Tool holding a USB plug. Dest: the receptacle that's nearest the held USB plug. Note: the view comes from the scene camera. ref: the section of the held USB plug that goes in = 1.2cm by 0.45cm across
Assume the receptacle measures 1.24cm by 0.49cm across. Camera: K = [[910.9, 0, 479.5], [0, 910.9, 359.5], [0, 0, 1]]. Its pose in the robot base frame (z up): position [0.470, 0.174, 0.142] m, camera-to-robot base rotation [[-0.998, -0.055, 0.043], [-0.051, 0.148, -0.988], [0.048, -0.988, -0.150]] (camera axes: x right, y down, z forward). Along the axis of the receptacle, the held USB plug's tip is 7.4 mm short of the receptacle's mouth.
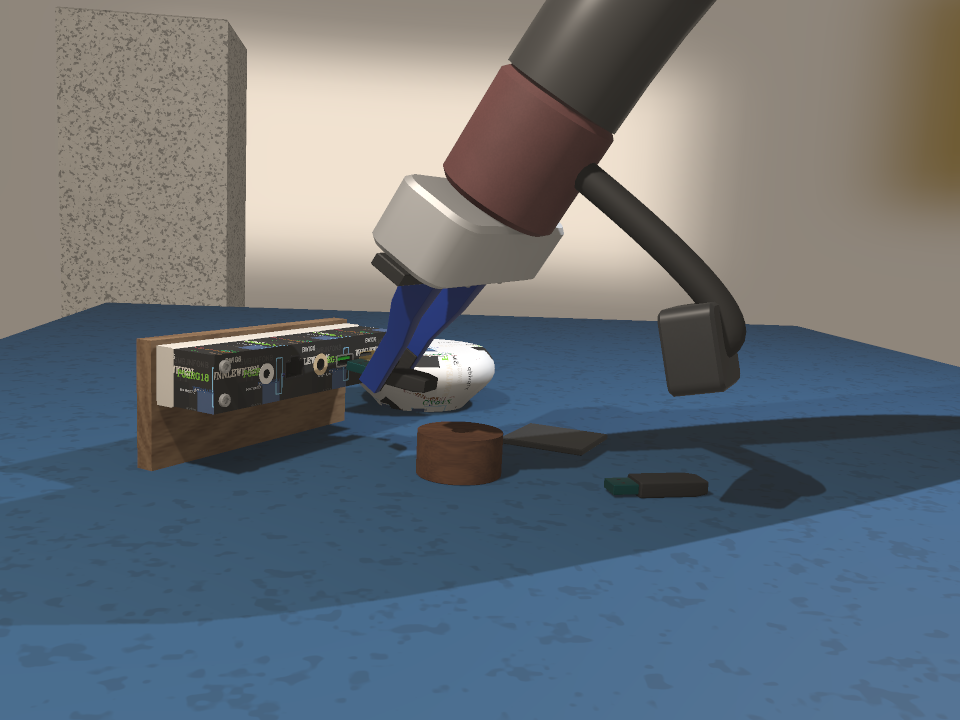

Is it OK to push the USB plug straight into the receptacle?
Not yet. Tilt the USB plug's rear end 6° toward the top of the picture and 5° to the near side, pivoting on its tip. Shift the USB plug 1 mm toward the top of the picture and 2 mm to the far side. Then slide it straight in.

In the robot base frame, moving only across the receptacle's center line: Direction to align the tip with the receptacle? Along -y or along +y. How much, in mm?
2 mm -y

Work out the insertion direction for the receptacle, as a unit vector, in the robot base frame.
[0.89, -0.45, 0.00]

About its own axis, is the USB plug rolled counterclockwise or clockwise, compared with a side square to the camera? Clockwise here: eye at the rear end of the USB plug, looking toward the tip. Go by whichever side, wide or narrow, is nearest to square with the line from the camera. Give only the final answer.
Counterclockwise

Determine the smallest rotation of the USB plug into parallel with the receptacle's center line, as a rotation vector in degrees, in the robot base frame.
[3, 6, -4]
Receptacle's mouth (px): [344, 360]
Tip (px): [353, 364]
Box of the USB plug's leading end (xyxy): [345, 358, 360, 369]
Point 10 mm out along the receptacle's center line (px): [360, 362]
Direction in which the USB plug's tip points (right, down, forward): [-0.89, -0.22, 0.41]
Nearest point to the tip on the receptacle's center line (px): [356, 361]
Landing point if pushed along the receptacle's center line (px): [341, 362]
